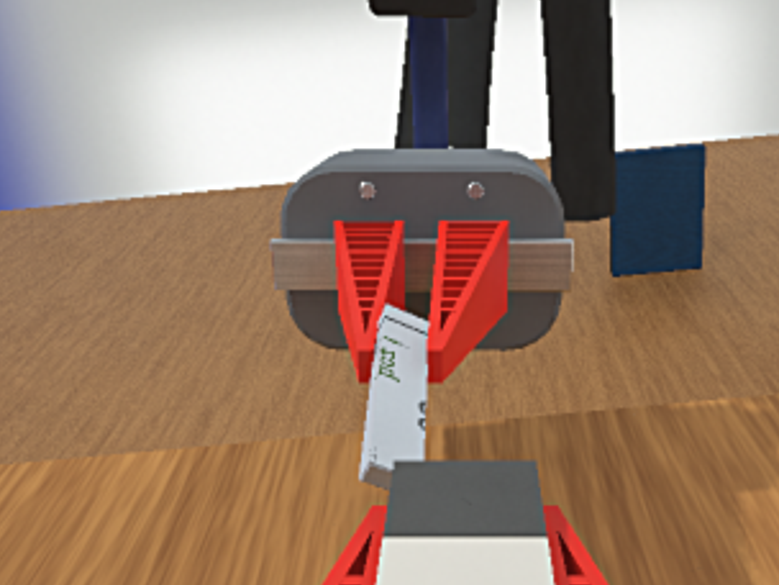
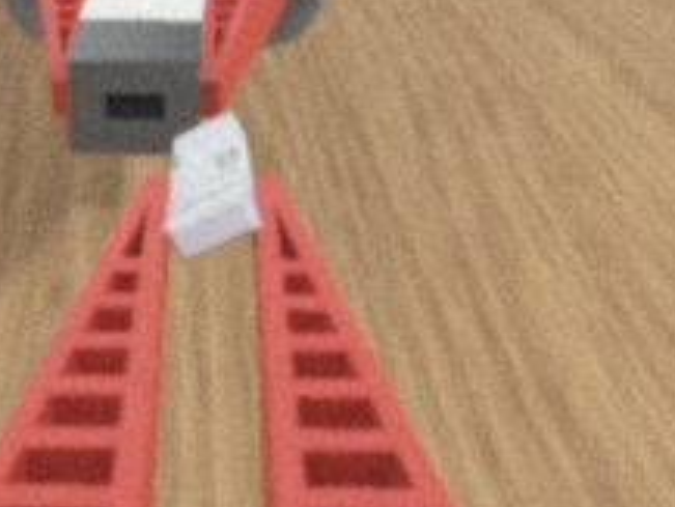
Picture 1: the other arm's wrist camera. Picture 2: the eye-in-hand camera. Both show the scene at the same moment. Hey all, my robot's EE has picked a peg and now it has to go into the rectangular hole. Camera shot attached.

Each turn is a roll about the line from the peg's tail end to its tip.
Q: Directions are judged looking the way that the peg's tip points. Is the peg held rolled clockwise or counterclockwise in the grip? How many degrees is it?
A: counterclockwise, 26°

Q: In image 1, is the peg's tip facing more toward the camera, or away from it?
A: toward

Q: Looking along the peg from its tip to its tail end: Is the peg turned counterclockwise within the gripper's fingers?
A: no
